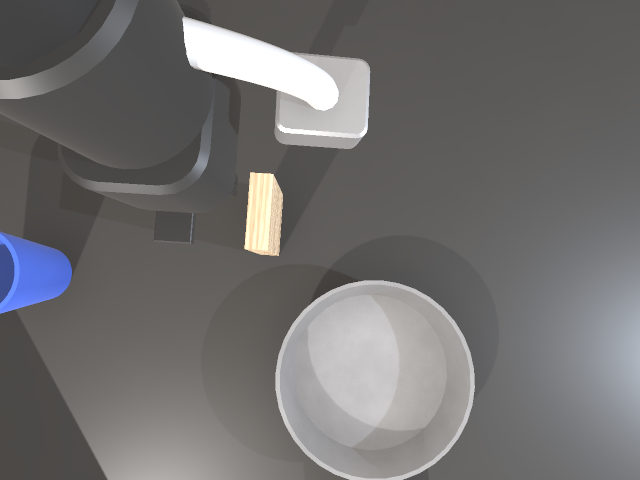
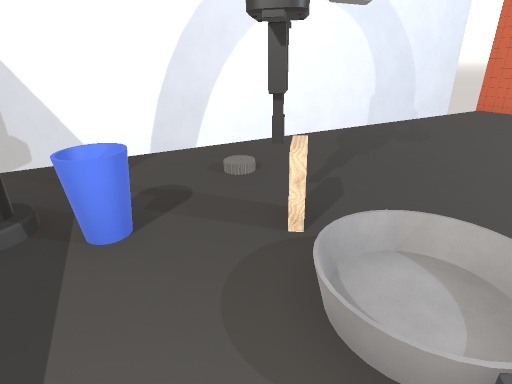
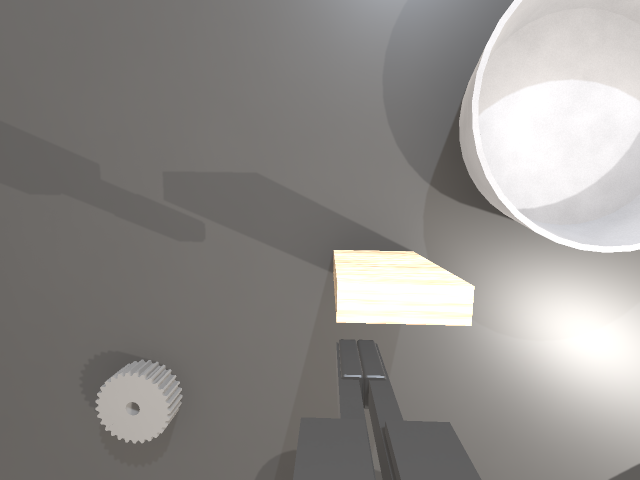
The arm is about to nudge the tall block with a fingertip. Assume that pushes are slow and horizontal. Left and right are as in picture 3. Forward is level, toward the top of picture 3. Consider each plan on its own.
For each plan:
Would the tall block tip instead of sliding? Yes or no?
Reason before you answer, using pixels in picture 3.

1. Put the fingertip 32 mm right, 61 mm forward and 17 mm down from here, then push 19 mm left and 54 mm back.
Center of mass: (384, 277)
Path: (423, 214) to (380, 324)
The push is 71 mm up, and the edge of the base is 10 mm past the center of mass.
Tipping takes table friction over about 0.1, and most tables have more.
Answer: Yes

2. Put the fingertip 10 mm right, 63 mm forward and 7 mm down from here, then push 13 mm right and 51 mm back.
Center of mass: (384, 277)
Path: (378, 211) to (404, 323)
The push is 81 mm up, and the edge of the base is 10 mm past the center of mass.
Tipping takes table friction over about 0.1, and most tables have more.
Answer: Yes
